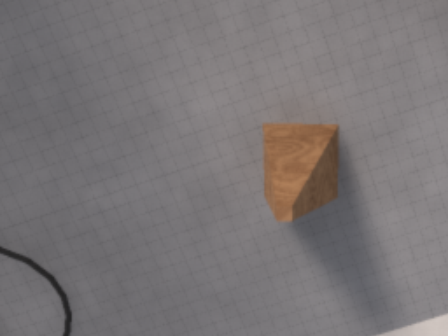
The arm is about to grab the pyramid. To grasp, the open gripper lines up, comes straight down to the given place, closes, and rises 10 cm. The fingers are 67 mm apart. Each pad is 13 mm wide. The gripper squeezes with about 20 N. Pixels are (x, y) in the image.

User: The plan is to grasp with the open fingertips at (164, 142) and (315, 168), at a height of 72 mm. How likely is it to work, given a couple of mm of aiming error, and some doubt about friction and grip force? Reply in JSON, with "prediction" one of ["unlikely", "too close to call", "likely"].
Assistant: {"prediction": "unlikely"}
